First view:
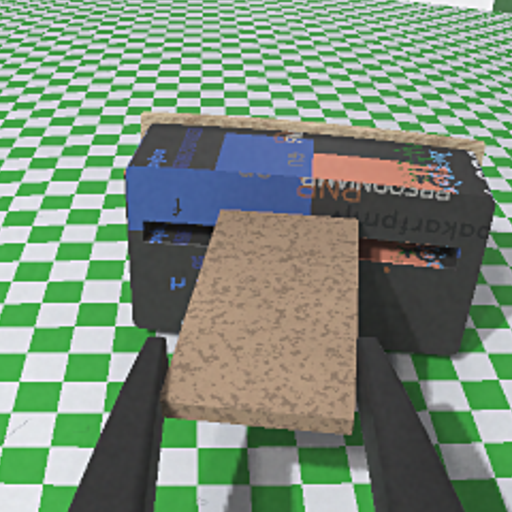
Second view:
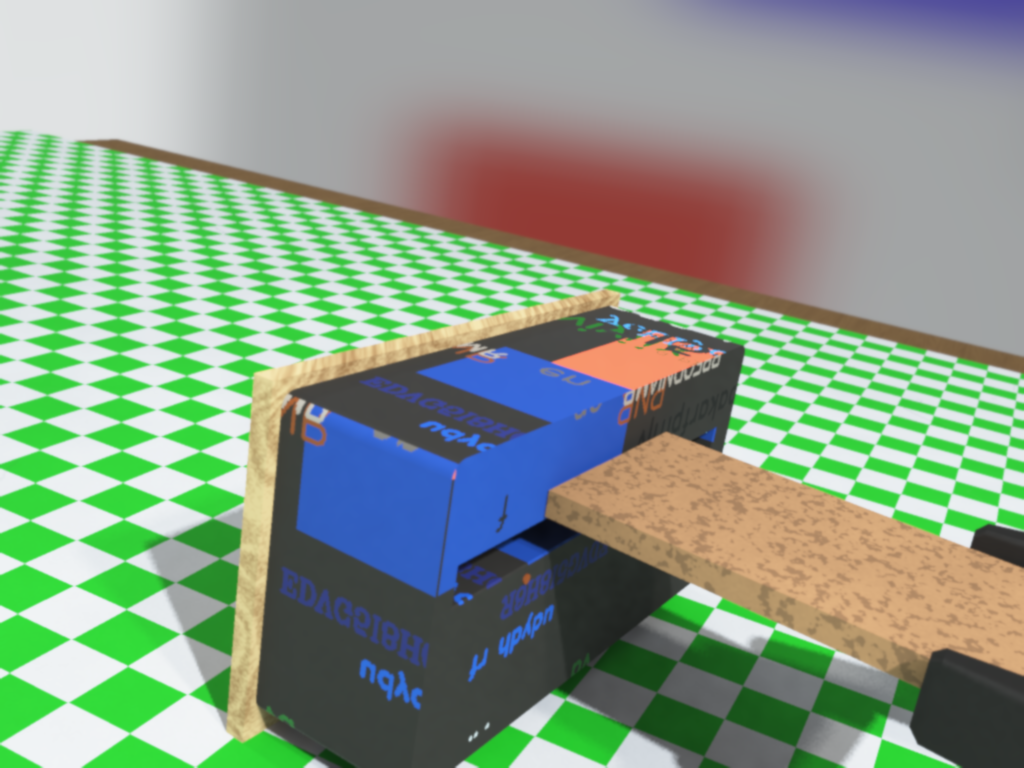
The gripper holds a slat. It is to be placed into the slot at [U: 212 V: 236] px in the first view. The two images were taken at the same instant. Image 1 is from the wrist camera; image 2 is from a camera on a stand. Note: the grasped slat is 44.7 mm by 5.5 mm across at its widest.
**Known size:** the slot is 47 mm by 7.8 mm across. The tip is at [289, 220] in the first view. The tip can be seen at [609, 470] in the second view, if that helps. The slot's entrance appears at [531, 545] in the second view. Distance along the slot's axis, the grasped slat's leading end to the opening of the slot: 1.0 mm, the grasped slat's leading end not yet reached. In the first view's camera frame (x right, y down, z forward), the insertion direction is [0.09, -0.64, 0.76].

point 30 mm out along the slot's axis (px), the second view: [675, 608]
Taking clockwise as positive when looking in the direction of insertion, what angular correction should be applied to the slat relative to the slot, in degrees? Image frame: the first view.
2°
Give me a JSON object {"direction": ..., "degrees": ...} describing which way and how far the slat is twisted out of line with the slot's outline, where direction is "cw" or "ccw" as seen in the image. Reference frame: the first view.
{"direction": "ccw", "degrees": 2}
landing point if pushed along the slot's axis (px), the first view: [289, 219]
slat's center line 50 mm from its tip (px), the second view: [846, 569]
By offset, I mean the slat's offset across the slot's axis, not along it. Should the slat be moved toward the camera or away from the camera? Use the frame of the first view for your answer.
away from the camera
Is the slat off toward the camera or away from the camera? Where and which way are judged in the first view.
toward the camera
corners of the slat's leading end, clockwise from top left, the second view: [548, 489], [665, 431], [660, 454], [544, 516]
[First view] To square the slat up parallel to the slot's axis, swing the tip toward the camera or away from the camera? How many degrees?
away, 1°
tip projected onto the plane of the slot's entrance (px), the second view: [604, 468]
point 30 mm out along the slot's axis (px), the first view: [199, 286]
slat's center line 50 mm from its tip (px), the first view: [273, 311]
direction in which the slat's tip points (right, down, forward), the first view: [0.13, -0.64, 0.75]
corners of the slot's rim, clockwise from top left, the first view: [143, 221], [283, 231], [282, 251], [143, 241]
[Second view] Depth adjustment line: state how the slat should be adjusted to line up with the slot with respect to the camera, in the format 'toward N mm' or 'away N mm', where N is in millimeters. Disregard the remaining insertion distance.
toward 18 mm
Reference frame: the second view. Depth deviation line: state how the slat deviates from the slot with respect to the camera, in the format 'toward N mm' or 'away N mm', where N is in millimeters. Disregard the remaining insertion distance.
away 18 mm
